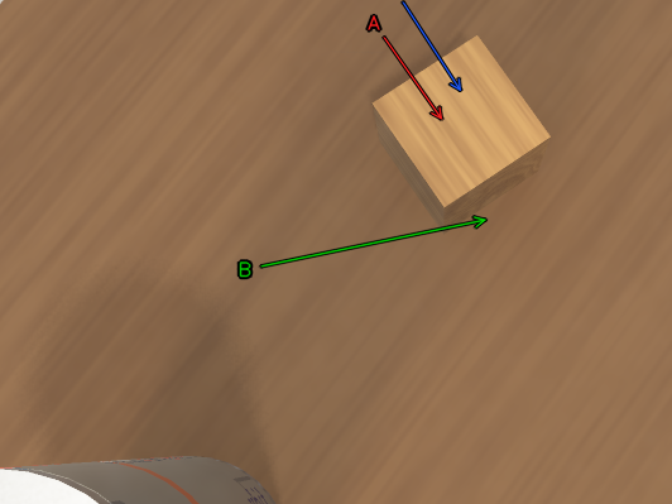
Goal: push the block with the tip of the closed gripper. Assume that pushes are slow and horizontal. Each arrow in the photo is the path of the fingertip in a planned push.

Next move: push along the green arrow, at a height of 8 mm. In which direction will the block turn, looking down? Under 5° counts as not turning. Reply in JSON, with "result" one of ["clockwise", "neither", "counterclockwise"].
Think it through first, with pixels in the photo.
The push goes from (261, 266) to (484, 220).
In the photo, it goes mostly right.
The center of mass is at (459, 139). Projected to the push's height, it's at (459, 149).
The push's line passes below the center of mass.
Pushing right, below the center of mass, turns it counterclockwise.
Answer: {"result": "counterclockwise"}
